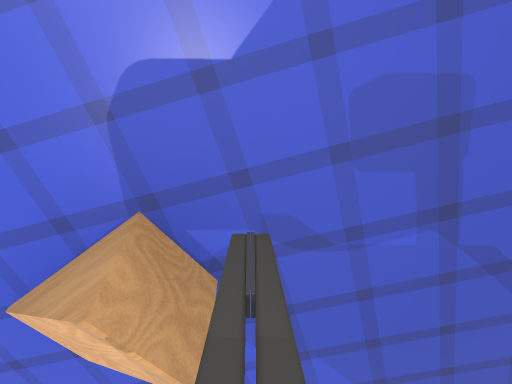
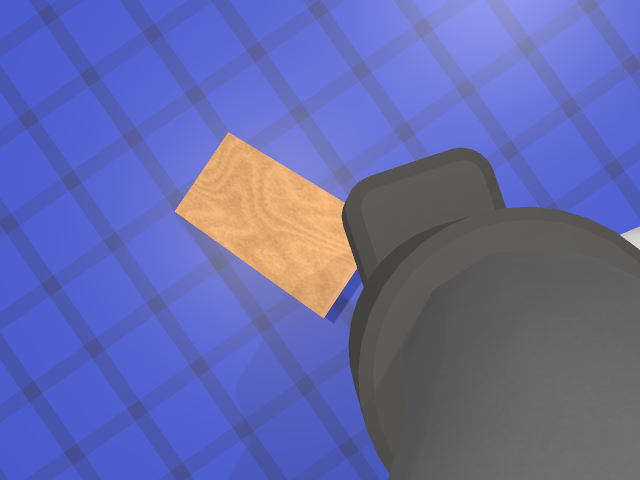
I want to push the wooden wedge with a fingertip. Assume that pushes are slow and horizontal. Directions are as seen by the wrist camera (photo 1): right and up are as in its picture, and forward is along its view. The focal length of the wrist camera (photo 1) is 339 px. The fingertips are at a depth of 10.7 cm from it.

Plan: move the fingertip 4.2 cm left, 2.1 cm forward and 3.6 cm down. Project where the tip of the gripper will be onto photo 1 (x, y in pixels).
[140, 330]

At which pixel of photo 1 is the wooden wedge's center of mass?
[117, 313]

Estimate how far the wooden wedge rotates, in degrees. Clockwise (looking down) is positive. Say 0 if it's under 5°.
11

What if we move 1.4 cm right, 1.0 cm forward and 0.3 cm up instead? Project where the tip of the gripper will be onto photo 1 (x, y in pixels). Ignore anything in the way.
[292, 229]

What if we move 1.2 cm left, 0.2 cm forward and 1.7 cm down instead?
[213, 295]

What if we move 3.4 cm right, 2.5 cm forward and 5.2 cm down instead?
[338, 365]

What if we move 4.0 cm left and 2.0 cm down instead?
[123, 307]

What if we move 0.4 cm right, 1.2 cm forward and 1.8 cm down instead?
[262, 289]

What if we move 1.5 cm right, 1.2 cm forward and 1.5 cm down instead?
[293, 280]
